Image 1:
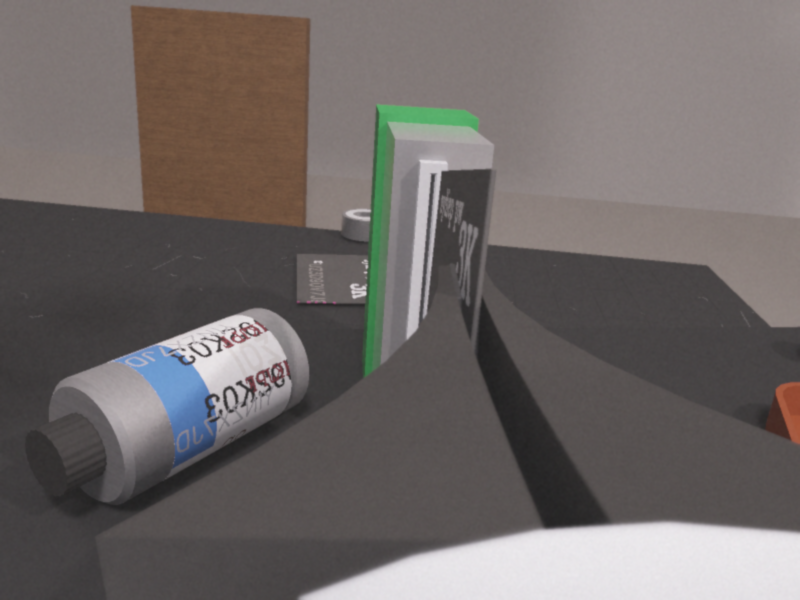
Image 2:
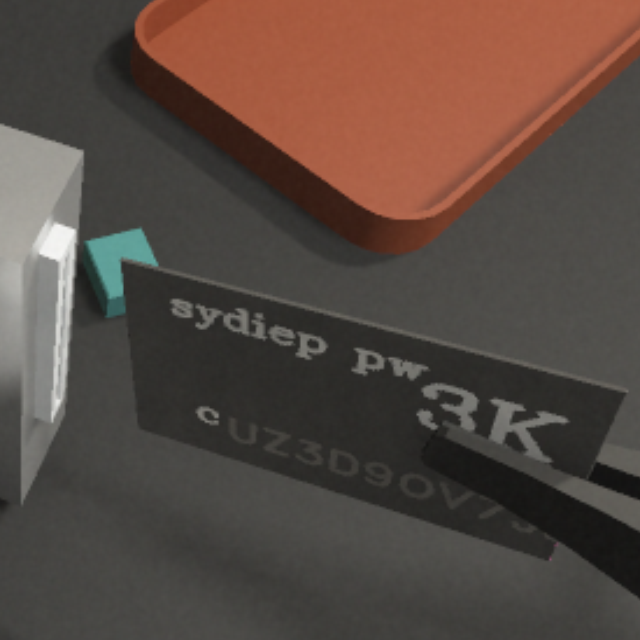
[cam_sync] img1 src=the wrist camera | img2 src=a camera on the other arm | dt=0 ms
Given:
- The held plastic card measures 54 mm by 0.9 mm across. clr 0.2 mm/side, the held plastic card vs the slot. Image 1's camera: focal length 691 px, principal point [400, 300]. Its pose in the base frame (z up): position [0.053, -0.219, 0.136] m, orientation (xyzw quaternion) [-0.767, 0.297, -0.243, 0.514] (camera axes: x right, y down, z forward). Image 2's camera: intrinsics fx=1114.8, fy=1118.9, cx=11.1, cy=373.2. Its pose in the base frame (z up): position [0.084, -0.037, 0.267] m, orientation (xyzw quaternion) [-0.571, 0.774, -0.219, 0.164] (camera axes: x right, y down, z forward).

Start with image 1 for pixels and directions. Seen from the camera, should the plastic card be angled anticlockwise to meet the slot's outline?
Yes

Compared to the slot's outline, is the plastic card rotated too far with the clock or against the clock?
with

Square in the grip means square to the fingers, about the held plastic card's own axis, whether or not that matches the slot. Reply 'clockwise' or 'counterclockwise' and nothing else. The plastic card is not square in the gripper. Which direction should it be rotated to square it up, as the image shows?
counterclockwise

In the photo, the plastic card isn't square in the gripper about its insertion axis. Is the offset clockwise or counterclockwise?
Clockwise

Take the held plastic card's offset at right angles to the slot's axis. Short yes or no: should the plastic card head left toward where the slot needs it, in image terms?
Yes

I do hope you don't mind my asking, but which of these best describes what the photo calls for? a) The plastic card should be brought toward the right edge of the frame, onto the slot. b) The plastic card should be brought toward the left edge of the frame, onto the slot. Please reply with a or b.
b

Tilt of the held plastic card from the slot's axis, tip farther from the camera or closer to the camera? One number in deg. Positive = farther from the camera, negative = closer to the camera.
11

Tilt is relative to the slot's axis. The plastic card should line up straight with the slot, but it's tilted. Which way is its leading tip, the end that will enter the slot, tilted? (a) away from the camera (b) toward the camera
a

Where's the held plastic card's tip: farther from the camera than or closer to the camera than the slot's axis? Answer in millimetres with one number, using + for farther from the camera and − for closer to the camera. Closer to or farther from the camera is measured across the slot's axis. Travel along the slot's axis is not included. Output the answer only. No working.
-3.4

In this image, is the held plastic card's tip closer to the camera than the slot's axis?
Yes
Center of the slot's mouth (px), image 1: [425, 262]
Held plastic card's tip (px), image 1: [432, 266]
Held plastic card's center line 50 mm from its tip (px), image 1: [451, 297]
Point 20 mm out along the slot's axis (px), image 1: [433, 284]
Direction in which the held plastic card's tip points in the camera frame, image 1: [-0.03, -0.18, 0.98]
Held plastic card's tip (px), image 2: [130, 350]
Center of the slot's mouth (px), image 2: [62, 336]
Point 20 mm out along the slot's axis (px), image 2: [152, 369]
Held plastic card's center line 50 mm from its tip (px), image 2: [376, 423]
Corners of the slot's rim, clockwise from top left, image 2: [68, 257], [59, 398], [57, 402], [65, 262]
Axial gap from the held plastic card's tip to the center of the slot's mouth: 14.9 mm
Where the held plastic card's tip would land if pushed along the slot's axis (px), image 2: [63, 326]
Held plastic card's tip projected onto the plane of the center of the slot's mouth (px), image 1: [427, 251]

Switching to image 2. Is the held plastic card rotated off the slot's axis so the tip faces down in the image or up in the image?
Down

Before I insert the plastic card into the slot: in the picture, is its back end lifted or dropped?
Lifted
